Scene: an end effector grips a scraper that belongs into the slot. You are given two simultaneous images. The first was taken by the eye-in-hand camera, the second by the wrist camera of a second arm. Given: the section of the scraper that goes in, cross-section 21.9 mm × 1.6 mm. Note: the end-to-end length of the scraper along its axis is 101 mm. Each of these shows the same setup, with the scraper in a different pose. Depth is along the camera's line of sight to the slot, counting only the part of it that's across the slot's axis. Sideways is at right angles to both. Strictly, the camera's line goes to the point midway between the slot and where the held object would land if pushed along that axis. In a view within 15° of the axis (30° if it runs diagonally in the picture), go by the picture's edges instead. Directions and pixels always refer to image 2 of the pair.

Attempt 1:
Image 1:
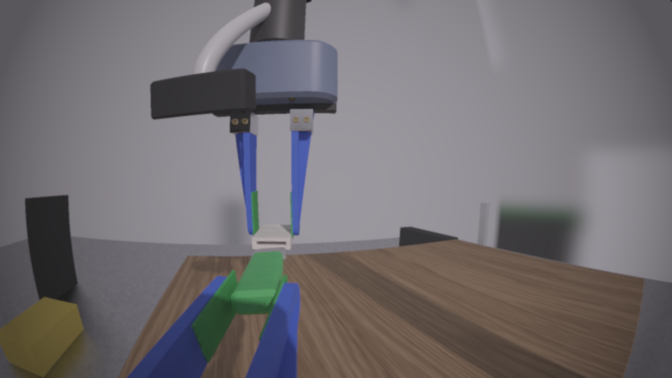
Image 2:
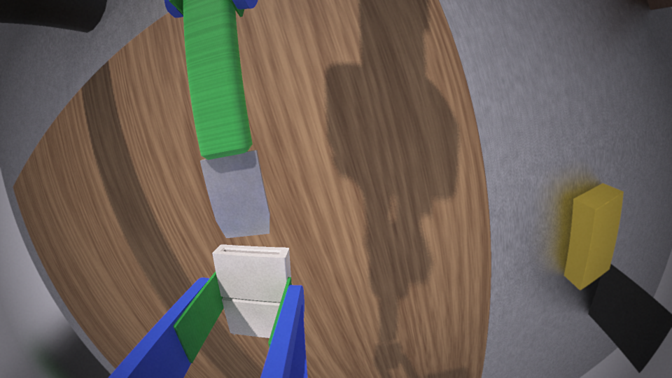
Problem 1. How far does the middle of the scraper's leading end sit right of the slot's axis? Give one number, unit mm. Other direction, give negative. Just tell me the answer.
-0.5

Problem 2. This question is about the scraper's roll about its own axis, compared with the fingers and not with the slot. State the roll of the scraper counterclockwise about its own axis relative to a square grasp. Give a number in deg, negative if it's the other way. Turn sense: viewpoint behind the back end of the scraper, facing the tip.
5

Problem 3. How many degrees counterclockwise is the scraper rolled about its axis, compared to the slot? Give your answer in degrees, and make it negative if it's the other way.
3

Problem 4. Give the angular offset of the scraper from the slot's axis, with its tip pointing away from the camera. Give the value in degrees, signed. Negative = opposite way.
5

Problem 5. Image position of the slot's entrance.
(250, 250)

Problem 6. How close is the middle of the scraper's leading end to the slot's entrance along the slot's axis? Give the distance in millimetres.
5.7 mm

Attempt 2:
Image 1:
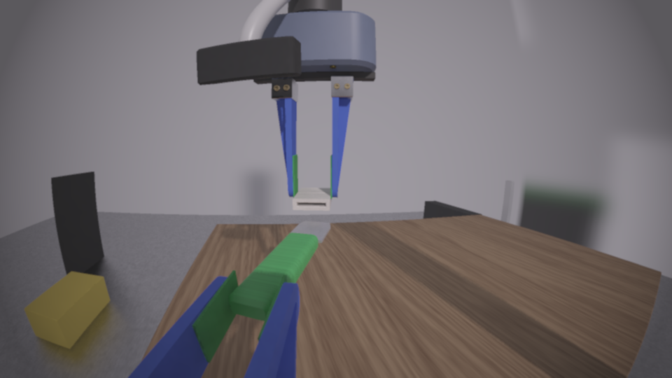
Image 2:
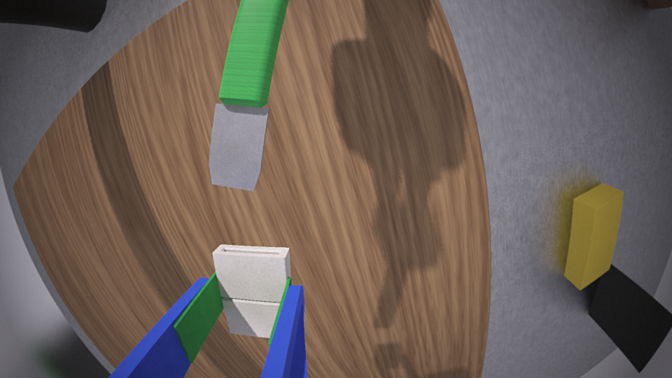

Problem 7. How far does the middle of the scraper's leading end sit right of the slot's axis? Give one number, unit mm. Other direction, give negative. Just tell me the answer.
-4.6

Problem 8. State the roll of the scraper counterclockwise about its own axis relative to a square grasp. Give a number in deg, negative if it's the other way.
0

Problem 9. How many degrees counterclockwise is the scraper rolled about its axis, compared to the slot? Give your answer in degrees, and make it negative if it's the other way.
0

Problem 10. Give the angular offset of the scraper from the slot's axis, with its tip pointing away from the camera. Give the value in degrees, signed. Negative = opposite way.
4

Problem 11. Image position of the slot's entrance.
(250, 250)

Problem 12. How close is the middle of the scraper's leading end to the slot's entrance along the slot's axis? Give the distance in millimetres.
23.8 mm

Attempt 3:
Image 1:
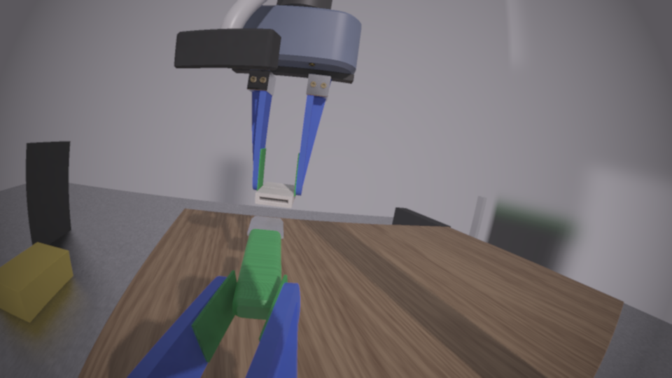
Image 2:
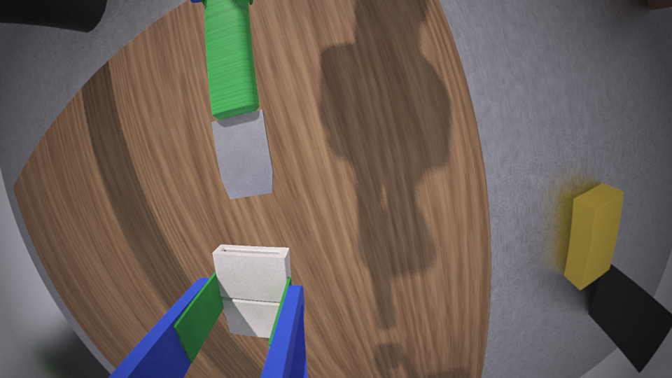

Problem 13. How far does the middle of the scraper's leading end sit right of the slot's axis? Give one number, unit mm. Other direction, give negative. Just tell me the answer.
2.2

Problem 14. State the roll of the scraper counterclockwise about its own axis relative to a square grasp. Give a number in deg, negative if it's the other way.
-9

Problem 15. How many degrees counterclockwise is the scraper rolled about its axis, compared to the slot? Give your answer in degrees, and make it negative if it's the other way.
-1

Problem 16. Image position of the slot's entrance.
(250, 250)

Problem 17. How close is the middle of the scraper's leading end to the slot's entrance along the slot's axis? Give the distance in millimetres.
20.2 mm
